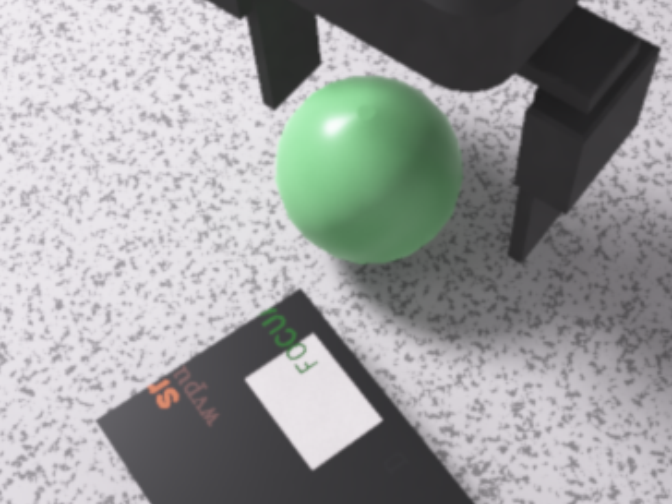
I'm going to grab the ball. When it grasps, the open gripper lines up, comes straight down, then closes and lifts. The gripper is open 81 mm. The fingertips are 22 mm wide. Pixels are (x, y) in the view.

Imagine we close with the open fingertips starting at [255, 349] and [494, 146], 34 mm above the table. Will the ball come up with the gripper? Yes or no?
No
